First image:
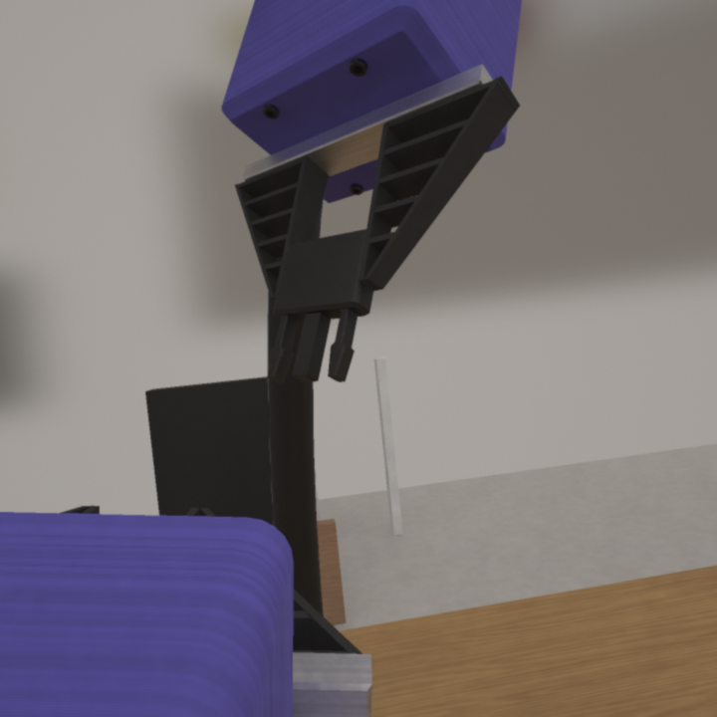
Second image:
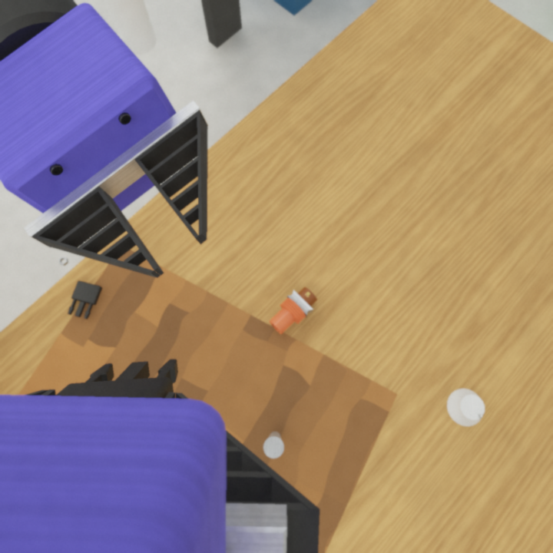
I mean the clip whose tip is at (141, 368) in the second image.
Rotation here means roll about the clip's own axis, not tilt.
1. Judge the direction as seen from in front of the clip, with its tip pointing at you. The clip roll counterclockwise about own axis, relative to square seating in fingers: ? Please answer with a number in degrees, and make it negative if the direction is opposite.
-5
